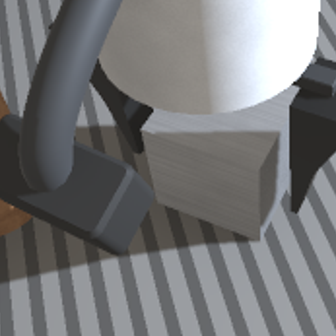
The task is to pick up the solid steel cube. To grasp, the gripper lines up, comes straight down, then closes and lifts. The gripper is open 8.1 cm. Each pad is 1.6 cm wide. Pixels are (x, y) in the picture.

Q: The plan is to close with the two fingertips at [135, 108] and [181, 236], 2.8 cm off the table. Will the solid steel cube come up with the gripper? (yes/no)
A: no
